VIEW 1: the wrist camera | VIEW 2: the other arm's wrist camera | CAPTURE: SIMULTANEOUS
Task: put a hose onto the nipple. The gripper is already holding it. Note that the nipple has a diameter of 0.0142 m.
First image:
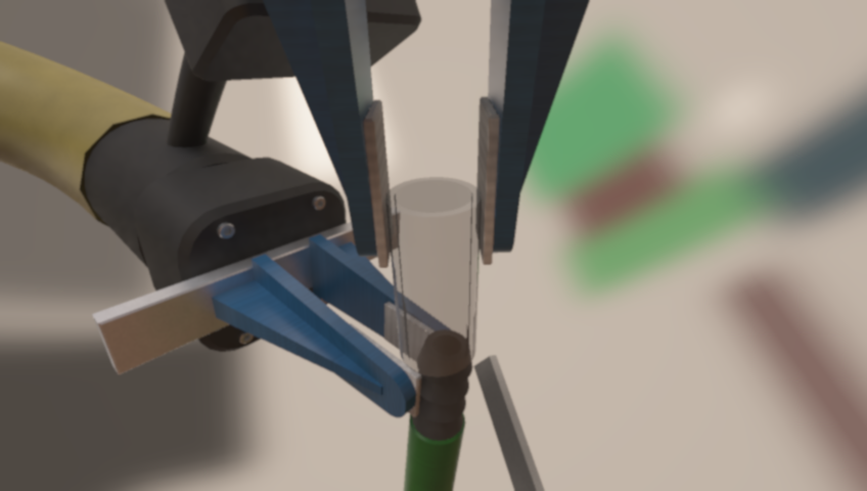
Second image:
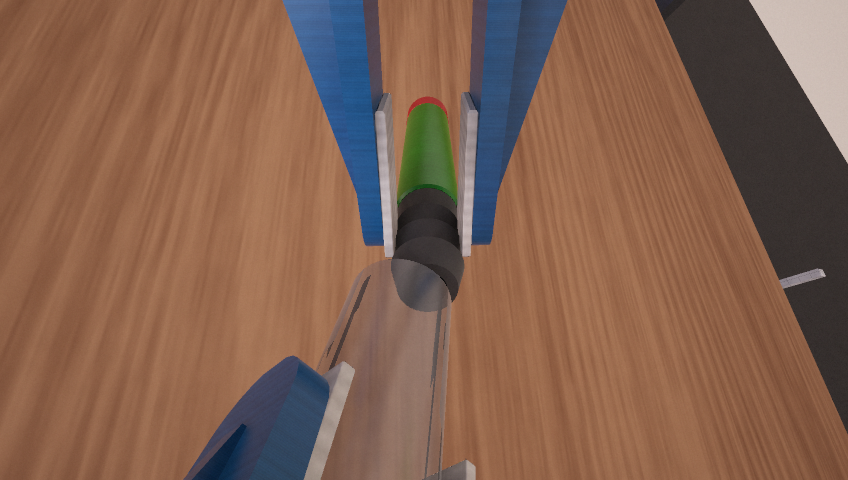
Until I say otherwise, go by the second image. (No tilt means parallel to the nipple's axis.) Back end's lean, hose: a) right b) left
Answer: b

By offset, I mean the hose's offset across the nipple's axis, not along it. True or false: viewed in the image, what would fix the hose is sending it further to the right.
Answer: True

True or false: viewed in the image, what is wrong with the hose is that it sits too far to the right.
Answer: False

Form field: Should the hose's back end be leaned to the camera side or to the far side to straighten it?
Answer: The back end should be leaned 4° to the far side.

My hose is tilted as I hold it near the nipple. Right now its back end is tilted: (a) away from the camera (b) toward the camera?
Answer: b

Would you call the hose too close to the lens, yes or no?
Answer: No

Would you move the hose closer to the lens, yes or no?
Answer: Yes

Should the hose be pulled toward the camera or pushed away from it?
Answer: pulled
